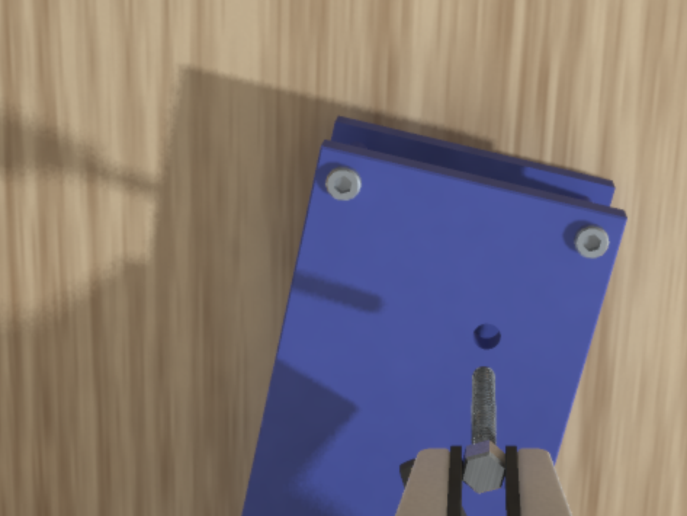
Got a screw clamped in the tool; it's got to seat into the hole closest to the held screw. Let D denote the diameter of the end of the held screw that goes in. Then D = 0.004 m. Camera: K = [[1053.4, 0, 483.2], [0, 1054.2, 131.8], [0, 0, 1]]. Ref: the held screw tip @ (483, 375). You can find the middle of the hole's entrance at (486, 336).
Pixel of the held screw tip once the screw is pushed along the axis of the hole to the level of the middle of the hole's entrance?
(483, 336)
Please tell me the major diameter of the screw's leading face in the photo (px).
22 px
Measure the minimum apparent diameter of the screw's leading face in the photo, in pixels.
20 px
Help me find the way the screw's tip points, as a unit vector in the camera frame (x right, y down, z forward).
[0.00, -0.25, 0.97]
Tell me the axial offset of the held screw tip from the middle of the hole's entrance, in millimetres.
16 mm
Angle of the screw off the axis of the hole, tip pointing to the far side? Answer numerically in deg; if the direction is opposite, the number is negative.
0
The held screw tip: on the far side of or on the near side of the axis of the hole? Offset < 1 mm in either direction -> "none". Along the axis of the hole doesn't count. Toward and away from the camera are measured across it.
none
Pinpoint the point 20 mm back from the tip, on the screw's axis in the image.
(483, 436)
